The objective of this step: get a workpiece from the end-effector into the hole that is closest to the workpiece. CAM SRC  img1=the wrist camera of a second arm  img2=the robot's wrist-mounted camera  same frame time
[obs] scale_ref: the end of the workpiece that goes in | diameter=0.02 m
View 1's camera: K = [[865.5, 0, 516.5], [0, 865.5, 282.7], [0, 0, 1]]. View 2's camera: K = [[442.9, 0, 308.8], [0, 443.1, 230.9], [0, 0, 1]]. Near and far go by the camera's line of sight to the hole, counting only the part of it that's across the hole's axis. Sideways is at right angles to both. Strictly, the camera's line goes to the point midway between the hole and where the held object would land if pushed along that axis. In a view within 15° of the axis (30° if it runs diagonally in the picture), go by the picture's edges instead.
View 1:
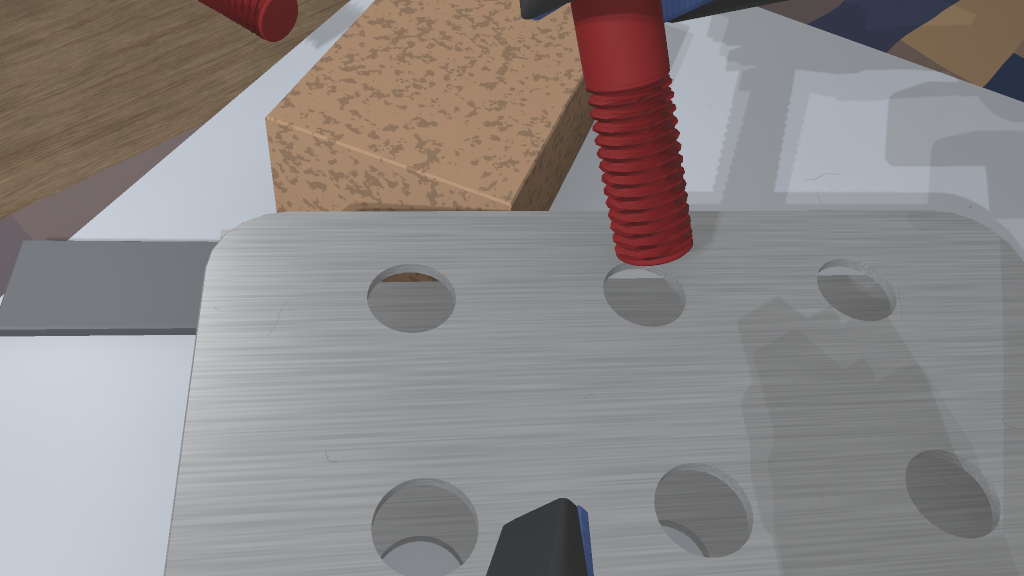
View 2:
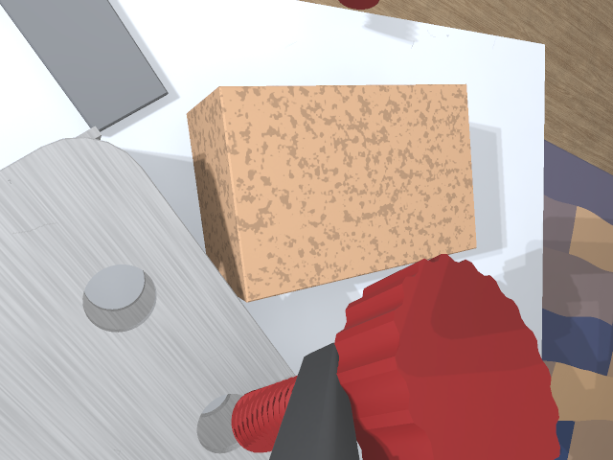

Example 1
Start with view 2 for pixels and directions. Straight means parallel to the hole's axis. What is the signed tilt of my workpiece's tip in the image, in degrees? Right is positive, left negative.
-24°

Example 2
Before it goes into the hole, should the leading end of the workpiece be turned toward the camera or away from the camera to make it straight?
toward

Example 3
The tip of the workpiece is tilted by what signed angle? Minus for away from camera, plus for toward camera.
-19°

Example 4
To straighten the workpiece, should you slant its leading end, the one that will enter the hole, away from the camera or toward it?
toward

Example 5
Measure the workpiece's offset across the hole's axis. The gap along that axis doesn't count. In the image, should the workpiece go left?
Yes

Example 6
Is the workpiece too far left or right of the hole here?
right
